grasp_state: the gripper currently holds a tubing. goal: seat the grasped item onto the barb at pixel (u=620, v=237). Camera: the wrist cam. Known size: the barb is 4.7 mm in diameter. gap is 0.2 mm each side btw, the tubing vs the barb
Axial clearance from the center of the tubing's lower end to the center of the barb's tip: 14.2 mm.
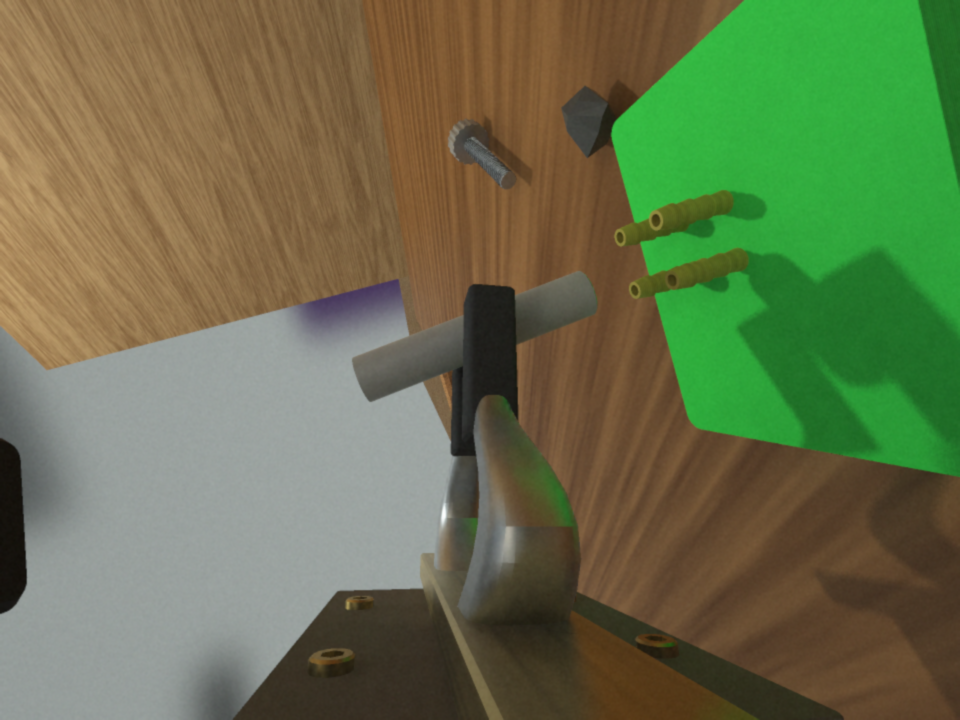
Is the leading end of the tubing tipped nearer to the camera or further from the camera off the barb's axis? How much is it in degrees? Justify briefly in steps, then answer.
If it were straight, the tubing would be seen about 59° from end-on
It's seen about 70° from end-on
Its tail end leans 70 - 59 = 11° further from the camera, so its leading end points nearer to the camera
Final answer: nearer, 11°

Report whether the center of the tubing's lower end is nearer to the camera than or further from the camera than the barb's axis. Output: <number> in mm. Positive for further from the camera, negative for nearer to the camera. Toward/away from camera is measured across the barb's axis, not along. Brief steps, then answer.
Leading end at (586, 292), barb at (620, 237)
Gap along the axis ≈ 14.2 mm
Pushed straight on, it lands at (647, 274)
Its miss has a component of 18.6 px nearer to the camera
Scale that way ≈ 3.16 px/mm
Offset = 18.6 / 3.16 = 5.9 mm
Final answer: -5.9

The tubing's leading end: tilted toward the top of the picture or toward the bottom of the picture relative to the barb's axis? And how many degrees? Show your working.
Leading end at (586, 292)
30 mm back along its center line: (440, 349)
If it were straight, that would be at (439, 337)
The difference has a component of 13.8 px toward the bottom of the picture
At about 5.56 px/mm, that's 13.8 / 5.56 = 2.5 mm
Its tail end leans asin(2.5 / 30) = 5° that way, so its leading end points toward the top of the picture
Final answer: up, 5°
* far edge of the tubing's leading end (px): (578, 293)
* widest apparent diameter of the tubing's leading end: 46 px
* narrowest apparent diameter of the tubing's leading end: 16 px
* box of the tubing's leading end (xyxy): [576, 270, 598, 314]
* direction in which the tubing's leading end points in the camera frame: [0.93, -0.36, 0.08]
